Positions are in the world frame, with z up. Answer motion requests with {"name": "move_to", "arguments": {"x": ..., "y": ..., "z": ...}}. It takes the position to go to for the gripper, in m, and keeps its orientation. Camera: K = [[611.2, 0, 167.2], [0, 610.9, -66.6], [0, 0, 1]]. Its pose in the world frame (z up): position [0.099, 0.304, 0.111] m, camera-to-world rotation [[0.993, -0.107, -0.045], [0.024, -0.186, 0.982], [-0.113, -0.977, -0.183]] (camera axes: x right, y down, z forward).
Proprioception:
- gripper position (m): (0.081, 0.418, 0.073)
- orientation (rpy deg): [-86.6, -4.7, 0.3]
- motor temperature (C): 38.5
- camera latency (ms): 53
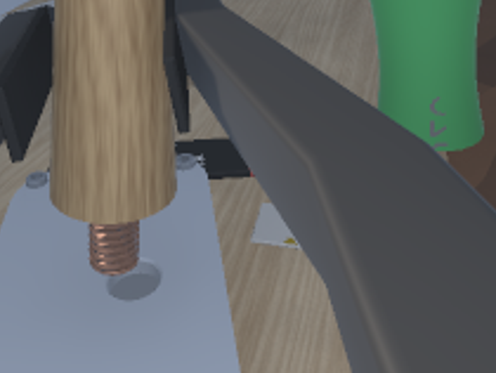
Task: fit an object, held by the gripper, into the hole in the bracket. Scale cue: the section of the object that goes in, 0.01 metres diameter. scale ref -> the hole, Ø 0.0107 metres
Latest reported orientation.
[-86.6, -4.7, 0.3]
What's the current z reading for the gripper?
0.073 m
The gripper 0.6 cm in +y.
{"name": "move_to", "arguments": {"x": 0.081, "y": 0.424, "z": 0.073}}
